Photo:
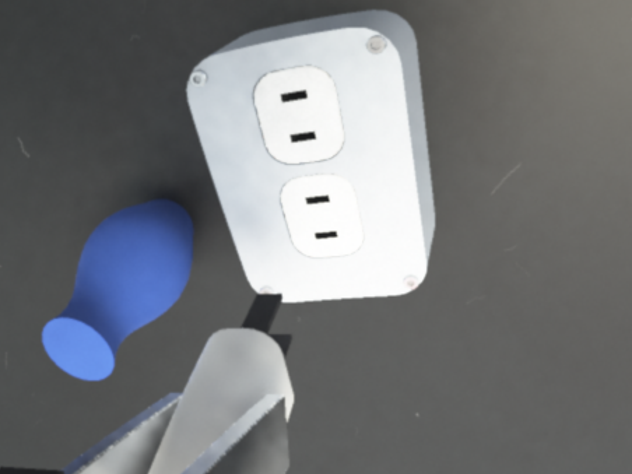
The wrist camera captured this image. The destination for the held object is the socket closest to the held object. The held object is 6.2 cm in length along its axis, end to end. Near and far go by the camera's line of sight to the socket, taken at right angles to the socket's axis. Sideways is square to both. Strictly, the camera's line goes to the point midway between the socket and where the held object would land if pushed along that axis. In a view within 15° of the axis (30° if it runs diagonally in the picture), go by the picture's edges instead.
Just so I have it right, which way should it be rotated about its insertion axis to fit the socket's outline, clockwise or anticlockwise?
Anticlockwise
